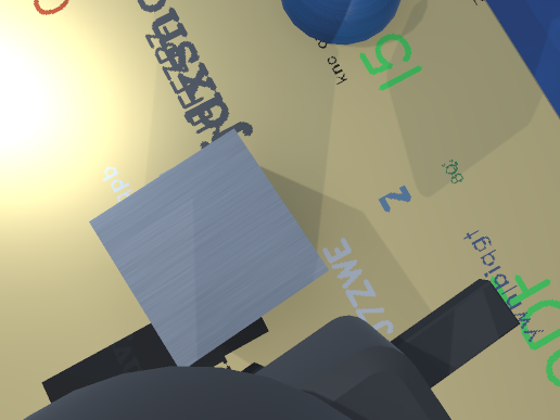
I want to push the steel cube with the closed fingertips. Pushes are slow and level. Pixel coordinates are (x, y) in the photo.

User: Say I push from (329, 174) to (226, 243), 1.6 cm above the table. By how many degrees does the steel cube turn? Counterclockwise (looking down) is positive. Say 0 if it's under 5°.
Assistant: 0
